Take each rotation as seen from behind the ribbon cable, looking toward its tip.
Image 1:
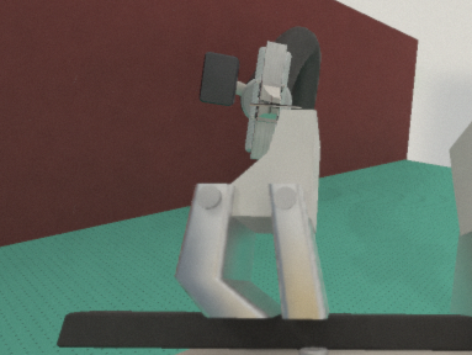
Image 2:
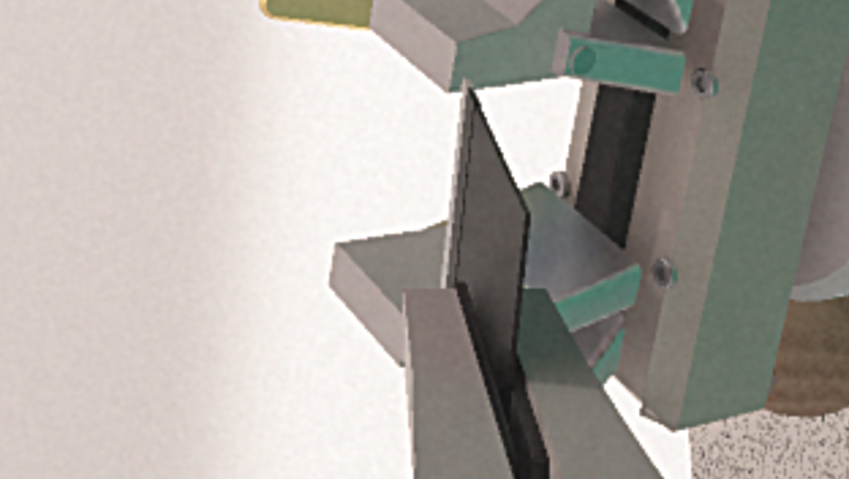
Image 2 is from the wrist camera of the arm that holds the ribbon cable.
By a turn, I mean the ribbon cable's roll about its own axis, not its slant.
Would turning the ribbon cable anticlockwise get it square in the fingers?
yes

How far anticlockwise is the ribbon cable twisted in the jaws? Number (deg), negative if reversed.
-6
